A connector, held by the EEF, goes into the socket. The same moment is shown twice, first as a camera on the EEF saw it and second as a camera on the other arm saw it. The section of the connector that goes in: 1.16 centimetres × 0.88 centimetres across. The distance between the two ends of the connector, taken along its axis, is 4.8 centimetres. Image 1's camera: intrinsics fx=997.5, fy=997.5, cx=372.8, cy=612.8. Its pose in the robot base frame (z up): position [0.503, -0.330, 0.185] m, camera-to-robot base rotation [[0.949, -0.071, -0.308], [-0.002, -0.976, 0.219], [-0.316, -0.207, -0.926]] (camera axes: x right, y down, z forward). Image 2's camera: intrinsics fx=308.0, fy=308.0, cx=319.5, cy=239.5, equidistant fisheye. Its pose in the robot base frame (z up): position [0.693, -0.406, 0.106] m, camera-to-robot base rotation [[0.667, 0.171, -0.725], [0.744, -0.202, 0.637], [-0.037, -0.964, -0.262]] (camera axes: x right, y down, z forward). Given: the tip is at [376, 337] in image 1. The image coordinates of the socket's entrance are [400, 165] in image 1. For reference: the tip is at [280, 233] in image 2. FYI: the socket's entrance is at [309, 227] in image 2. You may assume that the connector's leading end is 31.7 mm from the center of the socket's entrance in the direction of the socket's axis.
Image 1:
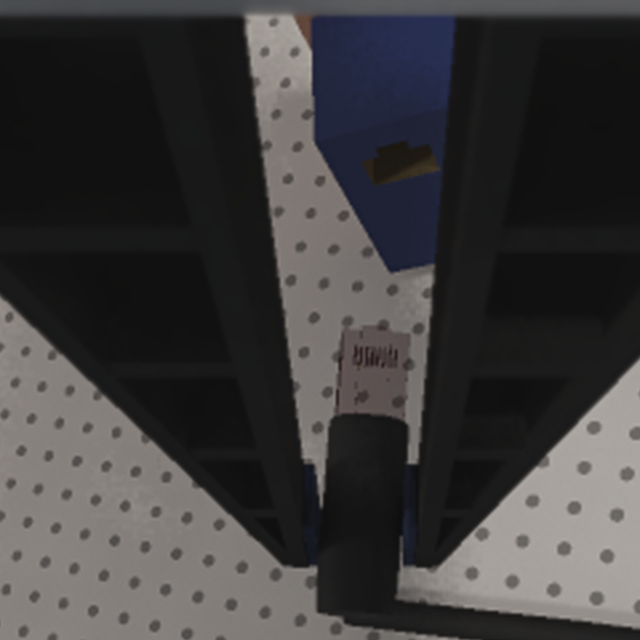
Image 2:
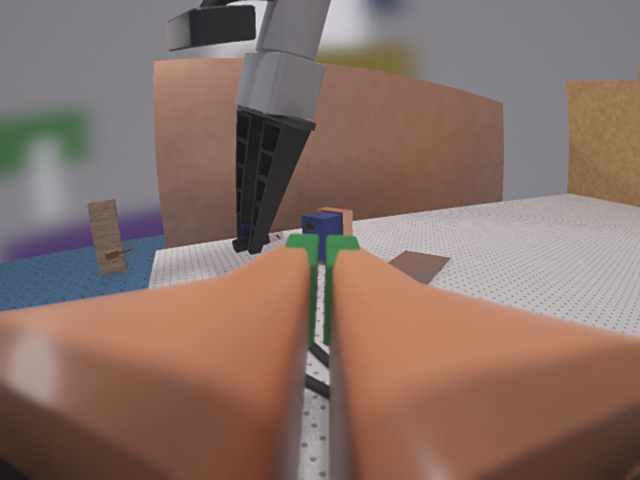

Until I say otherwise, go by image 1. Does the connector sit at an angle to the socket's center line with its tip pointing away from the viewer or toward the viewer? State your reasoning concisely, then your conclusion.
If it were straight, the connector would be seen about 61° from end-on
It's seen about 69° from end-on
Its back end leans 69 - 61 = 8° away from the viewer, so its tip points toward the viewer
Answer: Toward

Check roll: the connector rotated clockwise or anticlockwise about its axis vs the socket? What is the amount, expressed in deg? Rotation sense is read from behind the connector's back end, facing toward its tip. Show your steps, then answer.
Across its tip, its midline runs from [342, 335] to [410, 340]
Matched to the socket, that would run from [344, 339] to [408, 335]
So it's rolled about 19° clockwise
Answer: 19° clockwise

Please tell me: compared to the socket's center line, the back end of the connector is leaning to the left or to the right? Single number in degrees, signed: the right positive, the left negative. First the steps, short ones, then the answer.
Tip at [376, 337]
30 mm back along its center line: [362, 510]
If it were straight, that would be at [383, 504]
The difference has a component of 21.6 px to the left
At about 6.05 px/mm, that's 21.6 / 6.05 = 3.6 mm
Its back end leans asin(3.6 / 30) = 7° that way, so its tip points to the right
Answer: -7

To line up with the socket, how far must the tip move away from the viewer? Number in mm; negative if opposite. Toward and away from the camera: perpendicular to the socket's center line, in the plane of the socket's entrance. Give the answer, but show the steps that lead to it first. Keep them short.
Image 1: tip at [376, 337], socket at [400, 165]
Image 2: tip at [280, 233], socket at [309, 227]
Let g be the gap along the axis, d the offset away from image 1's camera, and s the offset to the right in image 1
s ≈ -5.7 mm
In image 1 it looks 26.4 mm out along the axis: 0.79 g + 0.61 d + 0.01 s = 26.4
In image 2 it looks -1.3 mm across the axis (down is positive): 0.84 d + 0.54 s = -1.3
Solving: g = 31.9 mm, d = 2.1 mm
Answer: -2.1
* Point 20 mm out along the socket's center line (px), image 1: [406, 267]
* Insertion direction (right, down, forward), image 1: [-0.04, -0.97, 0.23]
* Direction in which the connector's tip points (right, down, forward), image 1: [0.07, -0.99, 0.10]
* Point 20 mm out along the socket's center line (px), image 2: [294, 231]
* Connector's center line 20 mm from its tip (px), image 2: [261, 238]
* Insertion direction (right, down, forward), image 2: [0.72, -0.21, 0.66]
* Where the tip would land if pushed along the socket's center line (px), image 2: [305, 226]
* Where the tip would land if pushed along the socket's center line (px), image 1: [369, 175]

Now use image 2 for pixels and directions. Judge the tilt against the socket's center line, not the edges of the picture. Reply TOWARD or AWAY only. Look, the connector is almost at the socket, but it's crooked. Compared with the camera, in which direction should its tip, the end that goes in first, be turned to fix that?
AWAY

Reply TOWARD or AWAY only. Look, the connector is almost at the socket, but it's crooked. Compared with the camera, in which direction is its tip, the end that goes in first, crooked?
TOWARD
